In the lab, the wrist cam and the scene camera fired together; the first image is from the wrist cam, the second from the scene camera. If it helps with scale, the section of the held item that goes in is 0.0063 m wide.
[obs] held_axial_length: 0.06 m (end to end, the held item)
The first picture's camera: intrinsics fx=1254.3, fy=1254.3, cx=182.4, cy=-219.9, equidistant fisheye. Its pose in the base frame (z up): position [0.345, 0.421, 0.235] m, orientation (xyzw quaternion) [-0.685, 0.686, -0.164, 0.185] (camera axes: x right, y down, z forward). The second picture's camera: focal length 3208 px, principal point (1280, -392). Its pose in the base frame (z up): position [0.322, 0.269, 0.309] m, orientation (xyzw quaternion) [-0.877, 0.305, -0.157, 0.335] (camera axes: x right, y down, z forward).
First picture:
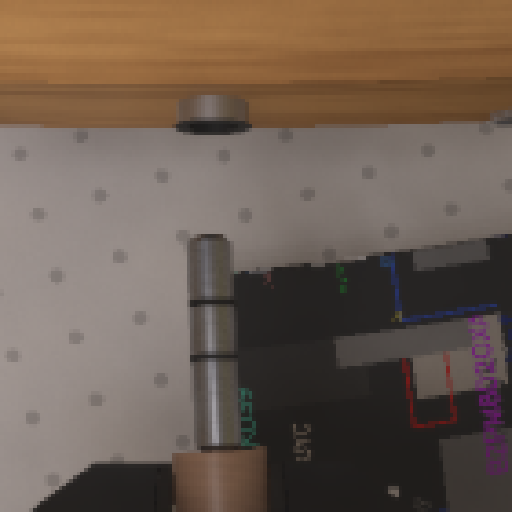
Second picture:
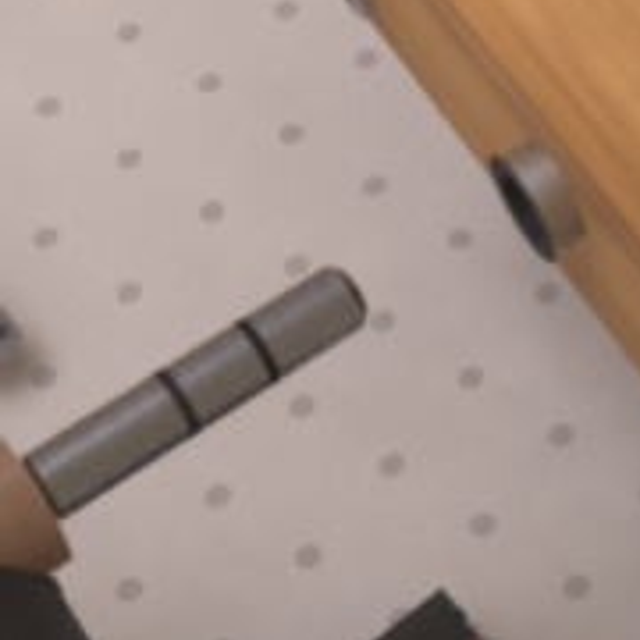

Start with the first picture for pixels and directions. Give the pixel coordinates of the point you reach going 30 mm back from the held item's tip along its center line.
(219, 451)
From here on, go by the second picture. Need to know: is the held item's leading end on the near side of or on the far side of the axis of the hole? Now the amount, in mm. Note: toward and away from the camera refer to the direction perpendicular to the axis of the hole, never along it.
Near side, 0.9 mm
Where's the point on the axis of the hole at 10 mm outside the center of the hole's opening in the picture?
(422, 267)
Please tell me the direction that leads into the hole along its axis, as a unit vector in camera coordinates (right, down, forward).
[0.76, -0.43, 0.48]
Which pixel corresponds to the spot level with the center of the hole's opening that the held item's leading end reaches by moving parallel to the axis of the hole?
(516, 194)
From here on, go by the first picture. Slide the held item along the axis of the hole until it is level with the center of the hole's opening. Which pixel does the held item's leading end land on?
(207, 124)
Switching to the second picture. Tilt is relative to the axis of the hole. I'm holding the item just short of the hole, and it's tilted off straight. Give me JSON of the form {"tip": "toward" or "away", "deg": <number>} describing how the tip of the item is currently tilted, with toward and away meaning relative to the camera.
{"tip": "away", "deg": 3}
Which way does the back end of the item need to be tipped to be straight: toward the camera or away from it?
The back end needs to be tipped away from the camera.
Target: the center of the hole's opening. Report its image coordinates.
(522, 208)
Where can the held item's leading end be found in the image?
(353, 290)
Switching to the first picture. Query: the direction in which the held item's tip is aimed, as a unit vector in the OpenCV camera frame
[-0.05, -0.87, 0.50]
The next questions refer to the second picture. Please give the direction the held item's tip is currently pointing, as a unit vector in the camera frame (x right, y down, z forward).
[0.73, -0.45, 0.52]
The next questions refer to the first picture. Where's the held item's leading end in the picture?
(207, 236)
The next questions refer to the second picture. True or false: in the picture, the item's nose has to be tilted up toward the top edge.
False
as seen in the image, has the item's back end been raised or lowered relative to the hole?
it's been lowered.
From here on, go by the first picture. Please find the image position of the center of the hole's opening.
(212, 127)
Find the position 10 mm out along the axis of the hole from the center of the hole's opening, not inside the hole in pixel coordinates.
(213, 195)
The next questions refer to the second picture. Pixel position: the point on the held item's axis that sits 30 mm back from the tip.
(31, 494)
